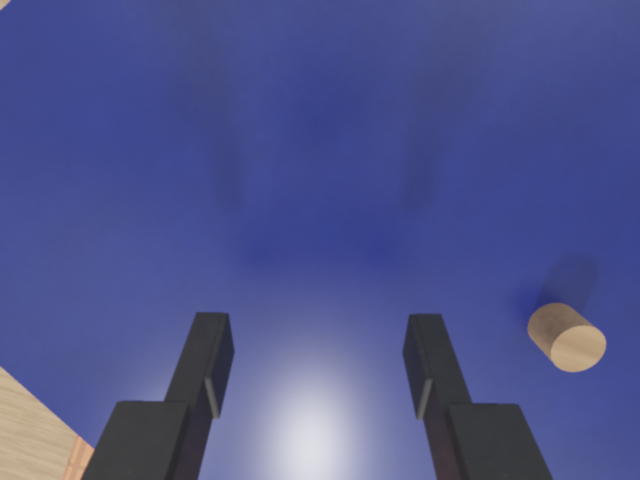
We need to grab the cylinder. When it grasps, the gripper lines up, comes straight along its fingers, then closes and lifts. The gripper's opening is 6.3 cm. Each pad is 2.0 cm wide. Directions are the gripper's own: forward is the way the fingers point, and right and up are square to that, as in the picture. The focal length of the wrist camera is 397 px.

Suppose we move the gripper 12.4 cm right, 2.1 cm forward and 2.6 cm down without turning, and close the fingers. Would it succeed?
Yes

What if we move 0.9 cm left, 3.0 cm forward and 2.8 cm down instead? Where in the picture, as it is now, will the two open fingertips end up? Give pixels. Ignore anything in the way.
(231, 325) and (366, 326)
